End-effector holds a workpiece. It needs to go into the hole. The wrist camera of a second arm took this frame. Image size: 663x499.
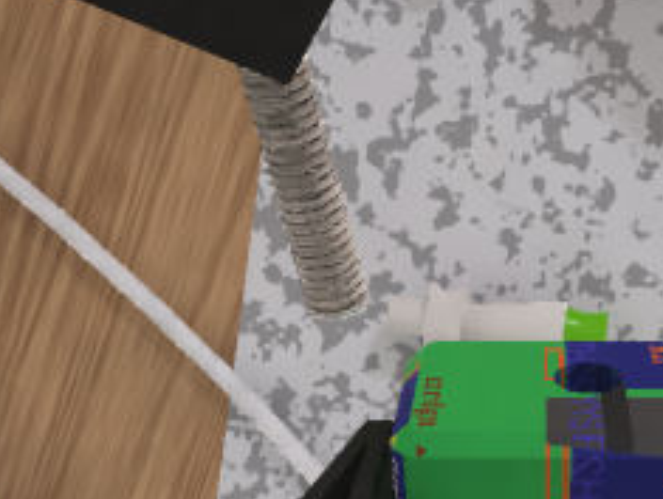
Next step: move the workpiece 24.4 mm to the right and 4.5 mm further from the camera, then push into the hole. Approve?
Not yet. Tilt the workpiece's rear end 8° to the right and 7° further from the camera, pivoting on its tip. Then make that move, and guide it straight in.

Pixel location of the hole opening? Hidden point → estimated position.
(588, 377)

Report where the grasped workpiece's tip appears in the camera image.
(339, 303)

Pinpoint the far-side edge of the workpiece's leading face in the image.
(340, 288)

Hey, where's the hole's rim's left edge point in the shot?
(553, 378)

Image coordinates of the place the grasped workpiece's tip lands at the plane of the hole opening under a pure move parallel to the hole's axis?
(348, 404)

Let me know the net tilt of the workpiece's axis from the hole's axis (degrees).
11°
